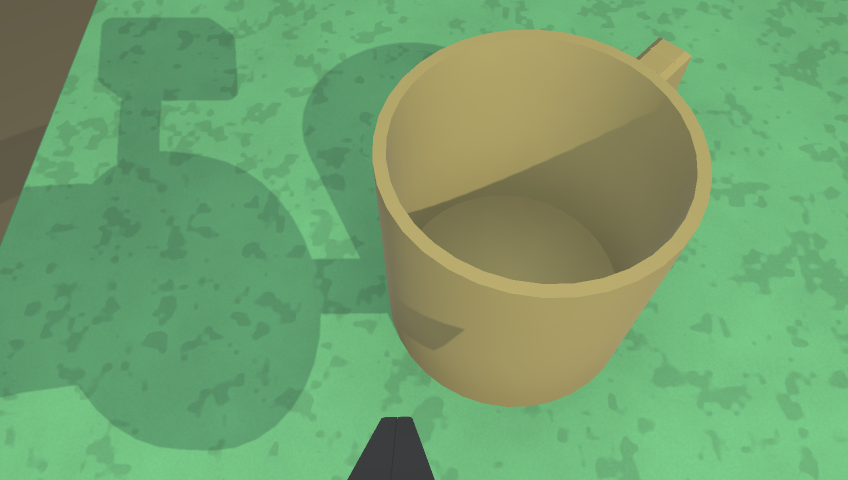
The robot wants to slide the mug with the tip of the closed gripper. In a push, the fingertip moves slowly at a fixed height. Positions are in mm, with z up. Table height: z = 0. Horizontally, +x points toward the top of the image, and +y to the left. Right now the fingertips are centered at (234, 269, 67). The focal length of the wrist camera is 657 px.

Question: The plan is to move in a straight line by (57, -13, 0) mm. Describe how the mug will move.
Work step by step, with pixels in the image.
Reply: The push goes from (397, 424) to (449, 211).
In the image, it goes mostly up.
The center of mass is at (529, 231). Projected to the push's height, it's at (544, 170).
The push's line passes left of the center of mass.
Pushing up, left of the center of mass, turns it clockwise.
Answer: It slides, and turns clockwise by about 15° (seen from above).

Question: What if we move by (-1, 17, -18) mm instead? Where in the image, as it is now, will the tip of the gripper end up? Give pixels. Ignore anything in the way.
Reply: (330, 447)

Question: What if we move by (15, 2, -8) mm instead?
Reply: (392, 374)

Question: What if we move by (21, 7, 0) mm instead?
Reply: (370, 335)

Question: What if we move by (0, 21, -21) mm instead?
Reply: (319, 446)

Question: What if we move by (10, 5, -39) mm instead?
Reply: (387, 425)

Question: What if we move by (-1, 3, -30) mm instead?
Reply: (389, 459)

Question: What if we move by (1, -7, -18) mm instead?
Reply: (428, 439)

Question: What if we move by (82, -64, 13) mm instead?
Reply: (635, 109)
